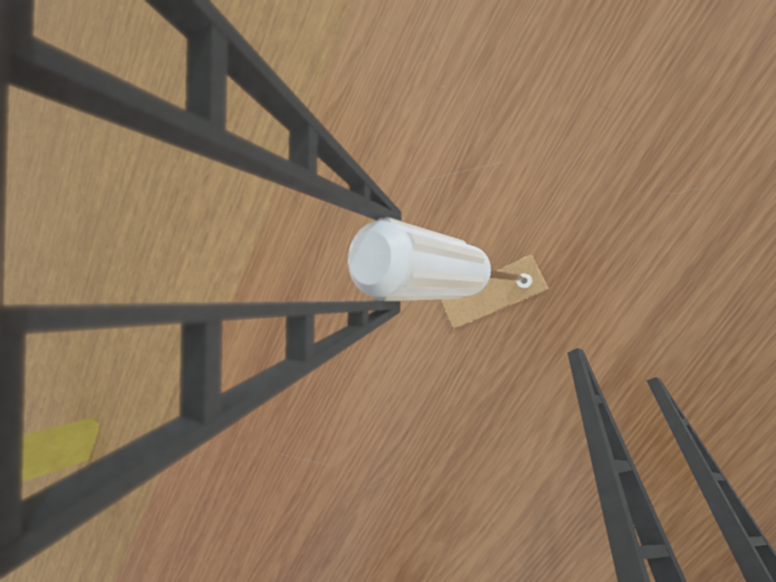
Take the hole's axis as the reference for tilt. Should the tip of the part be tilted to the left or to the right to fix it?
The tip should be tilted to the left.
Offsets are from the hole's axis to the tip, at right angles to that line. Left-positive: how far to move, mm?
-1.1 mm
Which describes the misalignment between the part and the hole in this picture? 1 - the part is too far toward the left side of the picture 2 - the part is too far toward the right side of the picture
1
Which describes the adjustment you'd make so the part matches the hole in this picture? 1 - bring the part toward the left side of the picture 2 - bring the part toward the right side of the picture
2
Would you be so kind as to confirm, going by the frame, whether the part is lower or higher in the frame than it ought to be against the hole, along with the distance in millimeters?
Higher, 1.2 mm
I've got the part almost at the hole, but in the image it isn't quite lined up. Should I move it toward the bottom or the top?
bottom
